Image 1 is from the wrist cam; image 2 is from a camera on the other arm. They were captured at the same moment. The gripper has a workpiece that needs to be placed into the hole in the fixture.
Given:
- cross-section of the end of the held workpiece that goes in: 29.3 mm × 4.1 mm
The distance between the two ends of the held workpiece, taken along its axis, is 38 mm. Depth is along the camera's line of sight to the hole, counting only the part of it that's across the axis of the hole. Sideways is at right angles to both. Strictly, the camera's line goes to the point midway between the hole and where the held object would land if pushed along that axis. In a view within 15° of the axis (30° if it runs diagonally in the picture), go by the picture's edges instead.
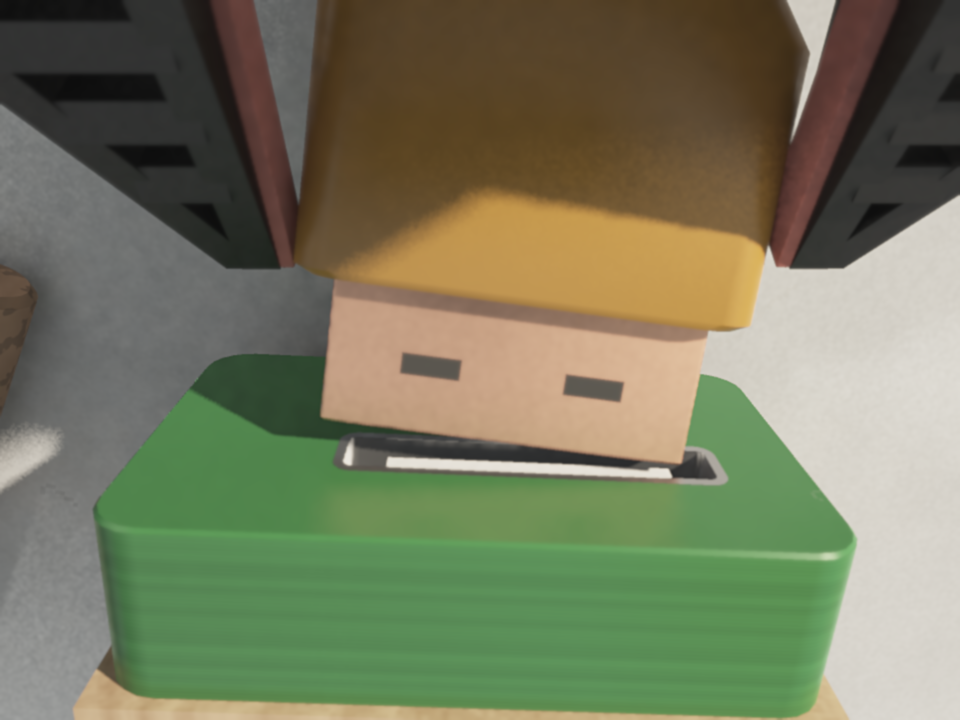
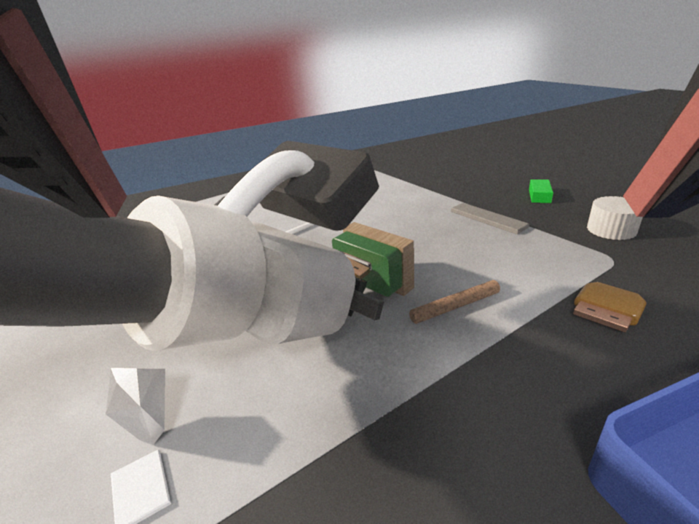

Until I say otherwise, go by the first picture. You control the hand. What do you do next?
Tilt the workpiece's back end 4° to the left and 9° toward the viewer, pivoting on its leading end. Shift the workpiece 3 mm to the right. Then push it straight in.
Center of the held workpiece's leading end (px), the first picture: [501, 435]
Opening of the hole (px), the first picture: [530, 458]
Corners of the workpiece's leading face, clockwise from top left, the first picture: [327, 405], [669, 449], [681, 466], [319, 419]
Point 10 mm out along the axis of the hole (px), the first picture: [539, 344]
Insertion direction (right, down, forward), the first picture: [-0.05, 0.93, 0.36]
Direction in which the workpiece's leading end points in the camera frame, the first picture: [-0.14, 0.97, 0.22]
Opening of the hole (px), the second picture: [355, 260]
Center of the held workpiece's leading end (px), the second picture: [356, 263]
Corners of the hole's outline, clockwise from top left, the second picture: [339, 251], [370, 263], [370, 269], [340, 257]
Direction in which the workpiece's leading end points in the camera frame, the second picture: [0.72, -0.52, 0.46]
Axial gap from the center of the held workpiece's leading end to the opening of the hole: 2 mm
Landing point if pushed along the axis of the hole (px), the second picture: [357, 262]
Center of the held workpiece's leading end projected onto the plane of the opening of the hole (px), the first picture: [500, 453]
